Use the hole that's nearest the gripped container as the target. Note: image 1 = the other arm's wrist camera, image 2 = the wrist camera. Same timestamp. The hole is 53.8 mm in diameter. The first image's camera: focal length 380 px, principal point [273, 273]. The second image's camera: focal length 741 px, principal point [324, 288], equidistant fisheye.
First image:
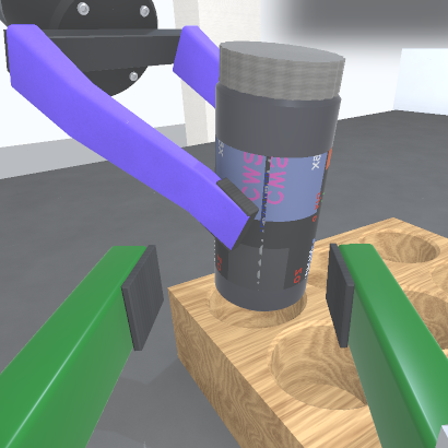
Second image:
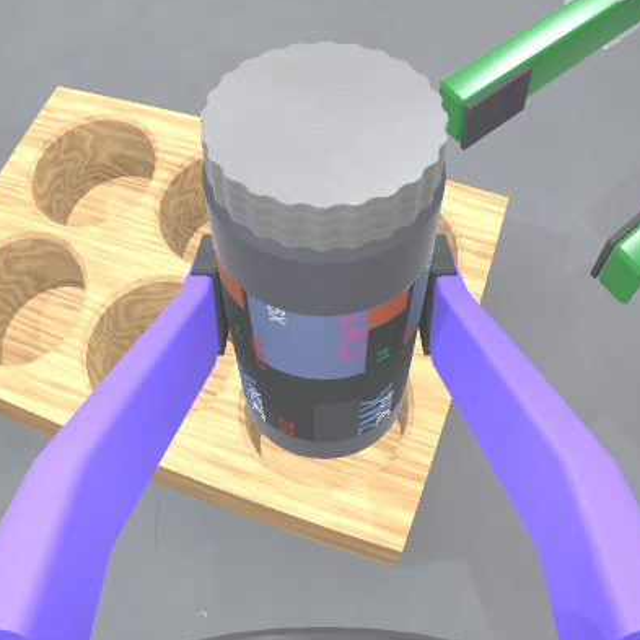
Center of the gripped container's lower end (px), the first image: [260, 283]
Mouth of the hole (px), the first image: [256, 296]
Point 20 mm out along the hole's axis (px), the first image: [256, 265]
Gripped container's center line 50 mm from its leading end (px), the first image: [268, 200]
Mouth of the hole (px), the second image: [325, 405]
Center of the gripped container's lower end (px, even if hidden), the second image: [324, 387]
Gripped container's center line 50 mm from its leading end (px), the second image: [324, 297]
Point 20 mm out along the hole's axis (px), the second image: [322, 385]
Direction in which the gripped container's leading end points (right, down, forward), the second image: [0.00, 0.57, 0.82]
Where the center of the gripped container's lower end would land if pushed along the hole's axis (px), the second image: [325, 397]
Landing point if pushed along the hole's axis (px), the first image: [260, 298]
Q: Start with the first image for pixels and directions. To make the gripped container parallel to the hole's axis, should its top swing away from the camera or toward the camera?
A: Away
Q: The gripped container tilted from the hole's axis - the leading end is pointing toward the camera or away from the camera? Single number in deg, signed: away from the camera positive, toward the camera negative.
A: 7
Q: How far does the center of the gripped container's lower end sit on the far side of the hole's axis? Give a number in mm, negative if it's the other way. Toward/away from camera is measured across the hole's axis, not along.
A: -2
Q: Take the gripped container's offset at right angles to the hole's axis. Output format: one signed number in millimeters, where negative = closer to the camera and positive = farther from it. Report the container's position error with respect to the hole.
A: -2
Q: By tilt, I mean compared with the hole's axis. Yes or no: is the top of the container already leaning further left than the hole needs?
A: no
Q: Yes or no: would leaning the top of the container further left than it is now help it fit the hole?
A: yes
